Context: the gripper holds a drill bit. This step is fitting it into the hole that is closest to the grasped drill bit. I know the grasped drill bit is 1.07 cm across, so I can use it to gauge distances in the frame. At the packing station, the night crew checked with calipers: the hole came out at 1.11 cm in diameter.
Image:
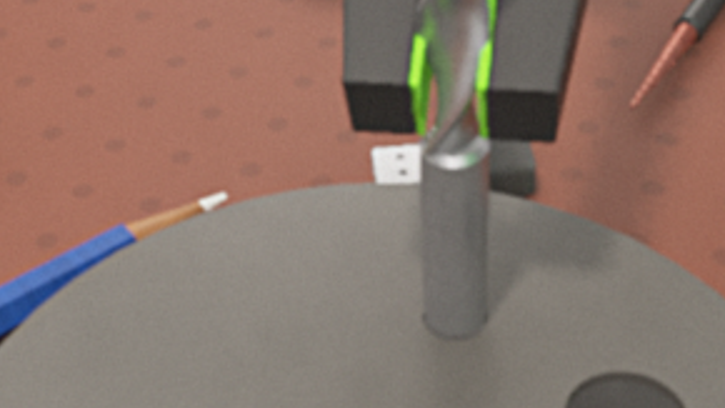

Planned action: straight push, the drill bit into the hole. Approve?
Yes. It's lined up and straight, so guide it straight in.
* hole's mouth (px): x=455, y=317
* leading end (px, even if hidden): x=455, y=316
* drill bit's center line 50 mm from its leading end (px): x=453, y=78
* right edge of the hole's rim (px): x=488, y=317
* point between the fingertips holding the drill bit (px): x=450, y=112
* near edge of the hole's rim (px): x=455, y=341
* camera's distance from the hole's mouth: 24.1 cm
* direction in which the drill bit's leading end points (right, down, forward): [0.10, 0.75, 0.65]
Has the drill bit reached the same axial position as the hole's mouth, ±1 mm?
yes
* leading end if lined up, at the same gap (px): x=455, y=316
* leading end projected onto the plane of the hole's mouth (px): x=455, y=317
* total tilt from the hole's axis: 0°
